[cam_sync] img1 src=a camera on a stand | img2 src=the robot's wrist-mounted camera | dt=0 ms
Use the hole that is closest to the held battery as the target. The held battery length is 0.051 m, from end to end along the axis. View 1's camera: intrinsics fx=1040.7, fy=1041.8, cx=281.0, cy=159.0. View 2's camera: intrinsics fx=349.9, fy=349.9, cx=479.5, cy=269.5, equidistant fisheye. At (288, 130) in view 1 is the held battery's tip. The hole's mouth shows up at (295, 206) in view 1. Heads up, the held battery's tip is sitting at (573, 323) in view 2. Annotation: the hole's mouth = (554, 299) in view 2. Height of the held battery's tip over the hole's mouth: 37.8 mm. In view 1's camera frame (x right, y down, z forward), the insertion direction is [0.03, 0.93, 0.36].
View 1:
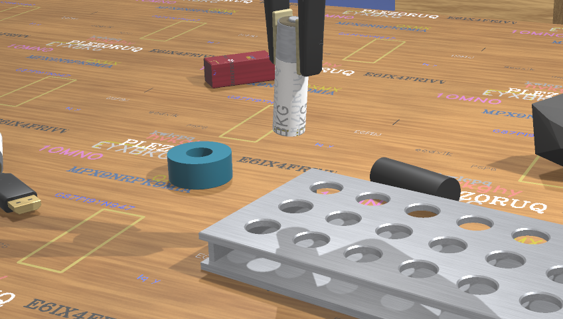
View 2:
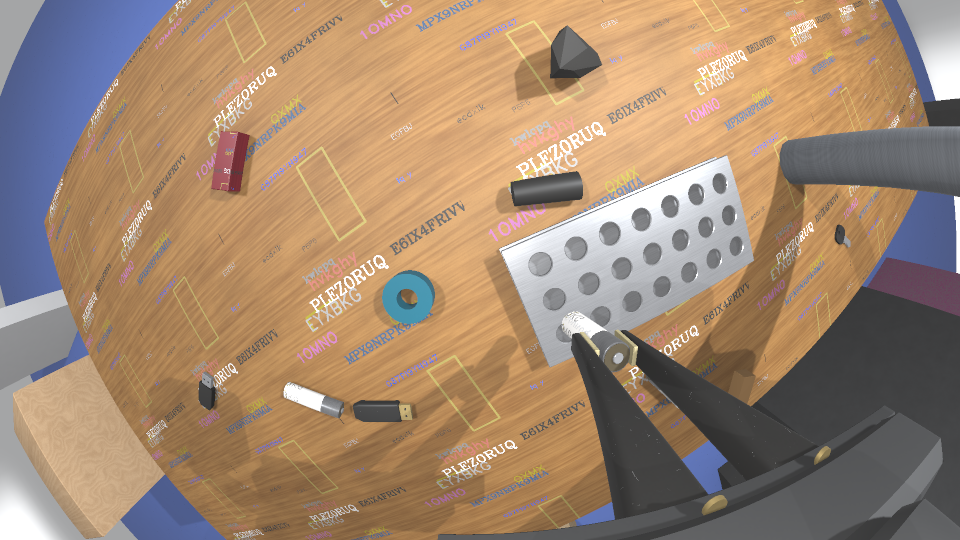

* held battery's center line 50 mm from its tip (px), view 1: (294, 21)
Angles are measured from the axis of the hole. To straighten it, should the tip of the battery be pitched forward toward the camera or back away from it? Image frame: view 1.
The tip should be pitched forward toward the camera.
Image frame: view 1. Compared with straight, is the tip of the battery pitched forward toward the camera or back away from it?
The tip is pitched back away from the camera.
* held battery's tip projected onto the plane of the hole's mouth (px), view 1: (291, 209)
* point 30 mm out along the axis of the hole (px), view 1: (294, 143)
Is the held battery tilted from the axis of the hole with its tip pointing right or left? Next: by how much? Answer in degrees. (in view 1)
left, 4.3°
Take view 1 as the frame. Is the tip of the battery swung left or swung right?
It's swung left.
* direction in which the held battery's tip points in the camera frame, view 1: [-0.04, 0.89, 0.45]
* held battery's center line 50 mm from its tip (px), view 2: (617, 357)
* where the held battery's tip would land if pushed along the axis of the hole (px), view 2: (557, 305)
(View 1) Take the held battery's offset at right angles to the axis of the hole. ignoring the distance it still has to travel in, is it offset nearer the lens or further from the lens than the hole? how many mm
nearer the lens, 3.8 mm
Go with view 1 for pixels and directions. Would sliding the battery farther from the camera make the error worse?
No
